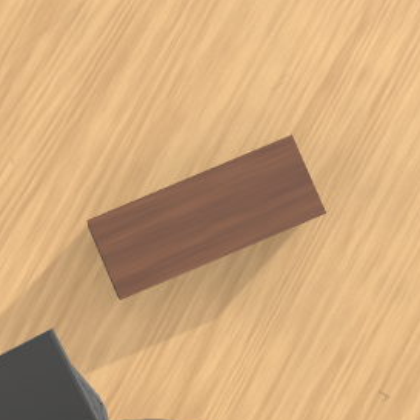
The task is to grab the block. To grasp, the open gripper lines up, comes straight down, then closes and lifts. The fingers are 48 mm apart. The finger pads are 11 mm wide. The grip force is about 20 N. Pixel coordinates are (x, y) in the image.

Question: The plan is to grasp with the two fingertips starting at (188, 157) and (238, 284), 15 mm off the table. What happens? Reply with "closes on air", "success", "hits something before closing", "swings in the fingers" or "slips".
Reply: success
